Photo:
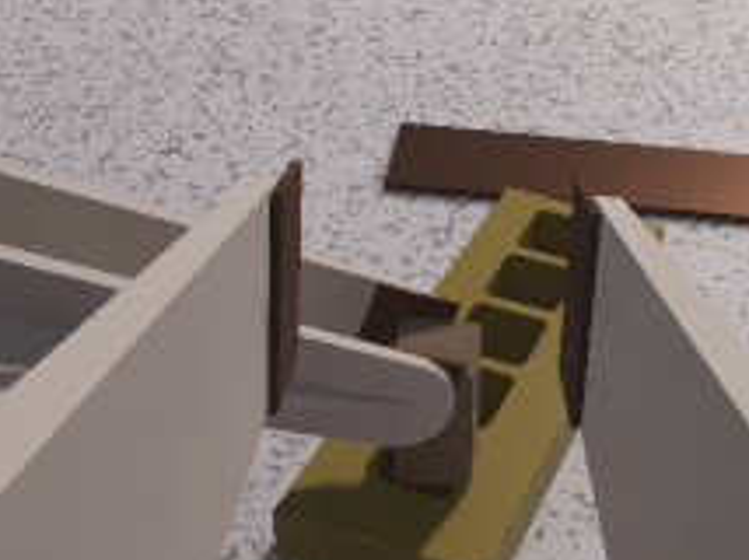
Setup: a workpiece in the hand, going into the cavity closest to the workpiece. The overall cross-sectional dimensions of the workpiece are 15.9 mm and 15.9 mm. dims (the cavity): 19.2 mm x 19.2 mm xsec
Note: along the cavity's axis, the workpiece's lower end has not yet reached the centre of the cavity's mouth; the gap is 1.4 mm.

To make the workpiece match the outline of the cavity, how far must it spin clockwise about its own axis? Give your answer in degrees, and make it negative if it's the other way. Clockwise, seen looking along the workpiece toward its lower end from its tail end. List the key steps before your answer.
Across its lower end, its midline runs from [398, 453] to [473, 459]
Matched to the cavity, that would run from [401, 445] to [471, 466]
So it's rolled about 17° counterclockwise
Answer: 17
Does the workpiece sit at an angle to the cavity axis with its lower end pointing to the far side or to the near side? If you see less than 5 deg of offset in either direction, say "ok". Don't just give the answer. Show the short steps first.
If it were straight, the workpiece would be seen about 46° from end-on
It's seen about 44° from end-on
Its tail end leans 46 - 44 = 2° to the near side, so its lower end points to the far side
Answer: ok
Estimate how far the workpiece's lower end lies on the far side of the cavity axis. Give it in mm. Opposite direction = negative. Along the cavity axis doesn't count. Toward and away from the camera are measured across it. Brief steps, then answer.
Lower end at [436, 456], cavity at [421, 456]
Gap along the axis ≈ 1.4 mm
Pushed straight in, it lands at [435, 460]
Its miss has a component of 3.7 px to the near side
Scale that way ≈ 3.36 px/mm
Offset = 3.7 / 3.36 = 1.1 mm
Answer: -1.1
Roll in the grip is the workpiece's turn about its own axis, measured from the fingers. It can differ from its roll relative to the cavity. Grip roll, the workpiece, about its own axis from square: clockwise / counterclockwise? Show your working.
Across its lower end, its midline runs from [398, 453] to [473, 459]
Square in the fingers, that would run from [397, 457] to [473, 454]
So it's rolled about 10° clockwise
Answer: clockwise
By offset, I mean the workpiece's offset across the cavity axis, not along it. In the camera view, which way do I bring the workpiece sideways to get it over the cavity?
To the left
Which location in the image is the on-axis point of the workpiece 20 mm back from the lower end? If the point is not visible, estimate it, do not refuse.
[436, 386]
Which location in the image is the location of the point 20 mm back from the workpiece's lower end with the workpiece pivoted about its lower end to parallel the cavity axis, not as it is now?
[438, 384]
